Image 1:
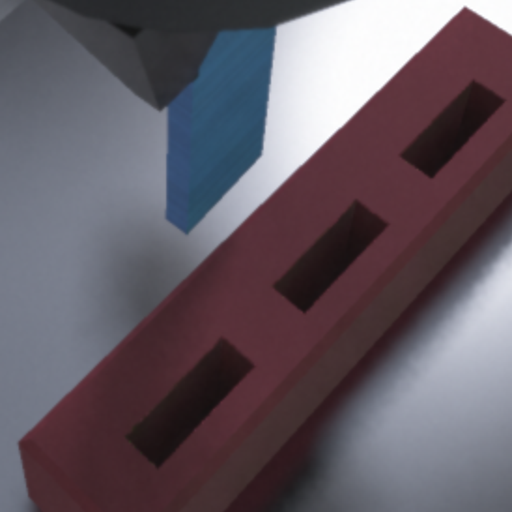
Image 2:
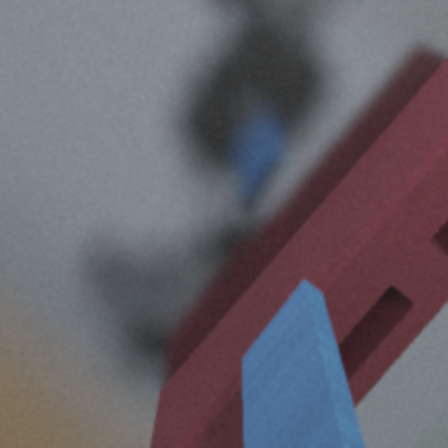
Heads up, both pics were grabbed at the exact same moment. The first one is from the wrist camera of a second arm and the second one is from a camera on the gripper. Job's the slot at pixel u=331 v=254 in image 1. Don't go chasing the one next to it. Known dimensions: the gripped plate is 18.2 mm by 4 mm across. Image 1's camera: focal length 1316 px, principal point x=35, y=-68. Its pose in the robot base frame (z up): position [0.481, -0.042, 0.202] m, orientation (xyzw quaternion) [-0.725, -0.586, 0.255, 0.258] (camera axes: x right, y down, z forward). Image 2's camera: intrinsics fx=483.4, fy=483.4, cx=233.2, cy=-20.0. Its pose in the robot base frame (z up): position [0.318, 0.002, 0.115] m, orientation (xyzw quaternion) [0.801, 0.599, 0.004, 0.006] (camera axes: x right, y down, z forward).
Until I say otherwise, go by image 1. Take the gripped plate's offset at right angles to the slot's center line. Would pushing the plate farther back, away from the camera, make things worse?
Yes
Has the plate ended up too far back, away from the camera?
Yes
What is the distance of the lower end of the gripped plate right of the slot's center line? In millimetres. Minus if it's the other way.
-18.2
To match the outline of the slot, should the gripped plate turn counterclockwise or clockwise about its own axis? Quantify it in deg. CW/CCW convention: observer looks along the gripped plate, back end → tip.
3° clockwise
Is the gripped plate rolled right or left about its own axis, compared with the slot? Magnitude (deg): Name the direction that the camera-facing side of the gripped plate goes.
3° right
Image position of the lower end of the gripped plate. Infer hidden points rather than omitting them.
x=214, y=187
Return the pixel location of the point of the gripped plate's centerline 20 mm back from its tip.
x=219, y=110
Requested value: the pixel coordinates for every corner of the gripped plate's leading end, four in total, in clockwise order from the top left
x=241, y=141, x=262, y=156, x=186, y=236, x=165, y=219
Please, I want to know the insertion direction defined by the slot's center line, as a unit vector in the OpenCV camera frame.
[0.07, 0.67, 0.74]
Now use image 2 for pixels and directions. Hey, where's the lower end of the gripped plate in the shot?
x=281, y=324
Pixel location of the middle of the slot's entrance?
x=369, y=334
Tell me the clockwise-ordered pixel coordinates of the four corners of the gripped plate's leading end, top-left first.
x=303, y=278, x=321, y=291, x=259, y=371, x=241, y=357
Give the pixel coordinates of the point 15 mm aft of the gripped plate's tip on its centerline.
x=292, y=397
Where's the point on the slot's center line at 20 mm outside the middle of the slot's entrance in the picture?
x=406, y=432
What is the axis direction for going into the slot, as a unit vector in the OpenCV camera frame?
[0.00, -0.01, 1.00]
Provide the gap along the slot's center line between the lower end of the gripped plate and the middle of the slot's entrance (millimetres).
6.4
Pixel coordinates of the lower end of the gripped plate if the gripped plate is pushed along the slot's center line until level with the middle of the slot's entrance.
x=278, y=300
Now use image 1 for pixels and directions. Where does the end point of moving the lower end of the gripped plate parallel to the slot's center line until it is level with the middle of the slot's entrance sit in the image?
x=213, y=209
